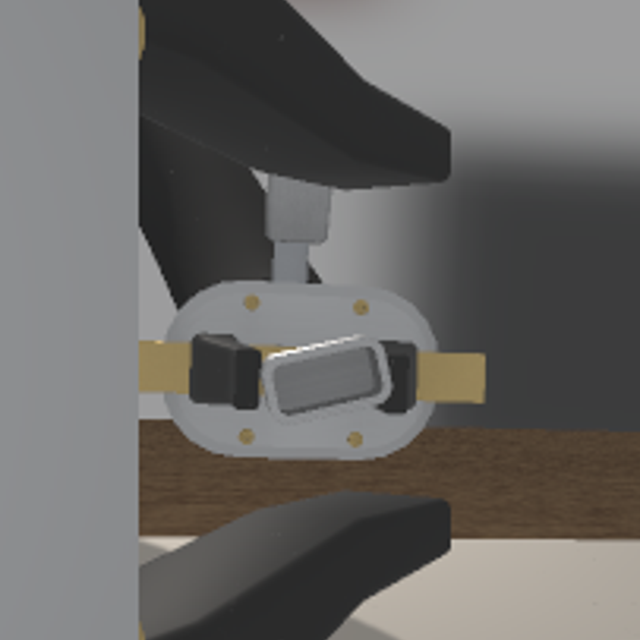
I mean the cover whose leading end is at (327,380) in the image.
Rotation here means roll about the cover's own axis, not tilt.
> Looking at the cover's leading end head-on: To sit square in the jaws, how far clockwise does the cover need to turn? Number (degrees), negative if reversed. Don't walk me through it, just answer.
15

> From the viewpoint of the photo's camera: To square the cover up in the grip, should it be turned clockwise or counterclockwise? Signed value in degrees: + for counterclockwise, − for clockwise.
-15

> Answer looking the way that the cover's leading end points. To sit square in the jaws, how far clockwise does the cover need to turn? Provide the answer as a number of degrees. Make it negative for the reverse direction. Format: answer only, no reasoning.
-15
